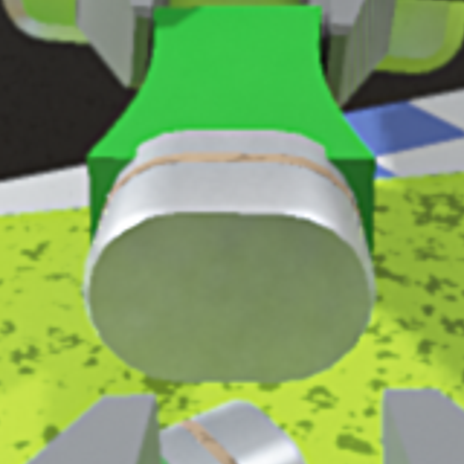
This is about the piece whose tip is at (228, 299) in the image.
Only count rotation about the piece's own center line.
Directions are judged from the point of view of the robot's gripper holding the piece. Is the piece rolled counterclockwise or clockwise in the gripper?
clockwise

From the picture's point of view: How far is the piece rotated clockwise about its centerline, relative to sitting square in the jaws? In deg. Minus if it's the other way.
-6

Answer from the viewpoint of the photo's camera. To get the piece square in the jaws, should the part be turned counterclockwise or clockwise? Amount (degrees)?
6 deg clockwise
